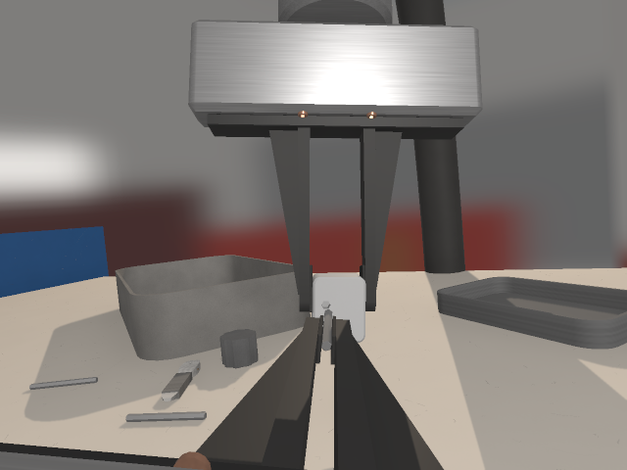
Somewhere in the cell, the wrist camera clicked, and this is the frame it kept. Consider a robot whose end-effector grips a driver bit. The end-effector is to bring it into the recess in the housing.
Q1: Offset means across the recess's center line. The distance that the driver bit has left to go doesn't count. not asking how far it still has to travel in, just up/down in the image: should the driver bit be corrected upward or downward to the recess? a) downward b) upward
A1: b
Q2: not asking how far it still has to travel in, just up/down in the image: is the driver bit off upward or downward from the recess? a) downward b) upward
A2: a
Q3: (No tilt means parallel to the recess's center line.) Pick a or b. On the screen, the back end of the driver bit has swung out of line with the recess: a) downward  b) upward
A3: a
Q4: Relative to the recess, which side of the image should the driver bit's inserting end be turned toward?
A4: Left
